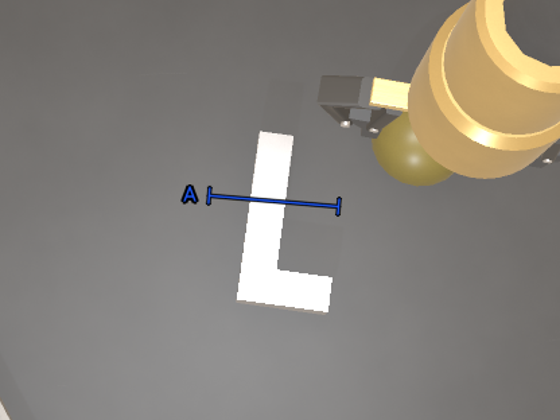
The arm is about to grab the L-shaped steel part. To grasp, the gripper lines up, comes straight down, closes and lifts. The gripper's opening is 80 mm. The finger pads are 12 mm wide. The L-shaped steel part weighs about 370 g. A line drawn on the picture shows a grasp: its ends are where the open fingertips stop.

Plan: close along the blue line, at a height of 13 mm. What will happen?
It's held firmly, and lifts cleanly.
